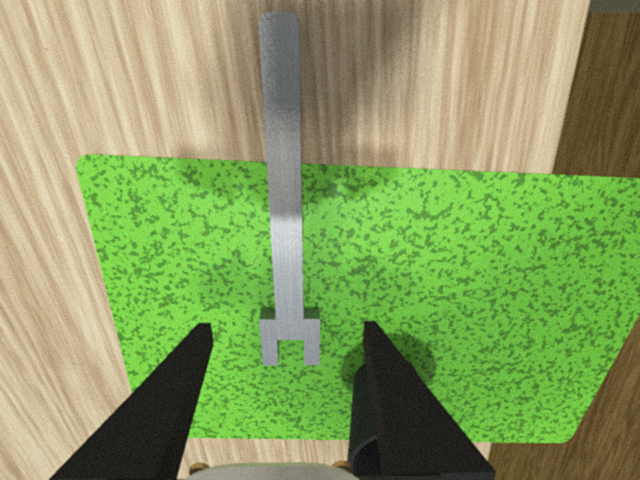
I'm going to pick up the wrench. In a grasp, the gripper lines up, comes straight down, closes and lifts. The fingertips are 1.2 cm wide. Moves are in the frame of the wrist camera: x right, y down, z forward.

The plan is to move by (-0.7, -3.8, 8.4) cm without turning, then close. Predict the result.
It's held firmly, and lifts cleanly.

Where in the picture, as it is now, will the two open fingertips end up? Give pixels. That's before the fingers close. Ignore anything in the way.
(237, 240) and (338, 240)

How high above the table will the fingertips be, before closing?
0.7 cm
